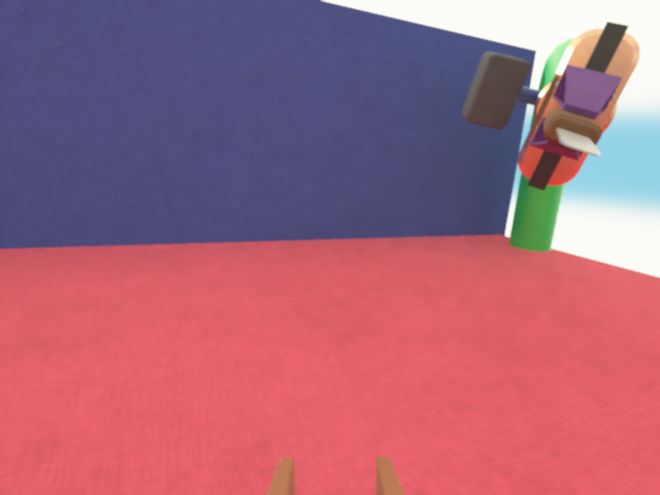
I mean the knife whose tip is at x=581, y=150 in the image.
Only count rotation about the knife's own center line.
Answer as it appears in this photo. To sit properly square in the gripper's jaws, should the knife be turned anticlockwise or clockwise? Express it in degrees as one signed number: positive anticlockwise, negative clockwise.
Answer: 2
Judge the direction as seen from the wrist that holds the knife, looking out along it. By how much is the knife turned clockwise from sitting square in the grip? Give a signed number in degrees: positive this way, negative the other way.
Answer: -2
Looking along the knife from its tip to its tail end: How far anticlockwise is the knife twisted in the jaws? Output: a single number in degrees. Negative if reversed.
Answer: -2
